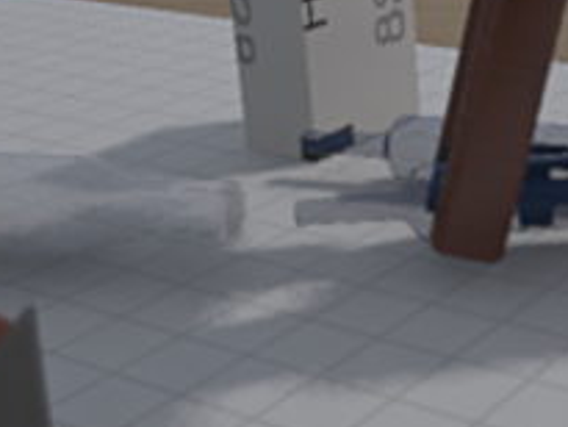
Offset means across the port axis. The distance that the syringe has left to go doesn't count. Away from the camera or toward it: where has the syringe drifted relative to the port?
Away from it

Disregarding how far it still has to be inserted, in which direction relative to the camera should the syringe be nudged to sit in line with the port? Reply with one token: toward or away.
toward

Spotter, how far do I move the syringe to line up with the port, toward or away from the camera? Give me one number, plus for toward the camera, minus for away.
+4.0 mm

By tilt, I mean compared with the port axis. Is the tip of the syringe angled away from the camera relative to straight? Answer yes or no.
no

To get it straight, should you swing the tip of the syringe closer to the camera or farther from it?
farther

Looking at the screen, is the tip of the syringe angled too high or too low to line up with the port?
Too low
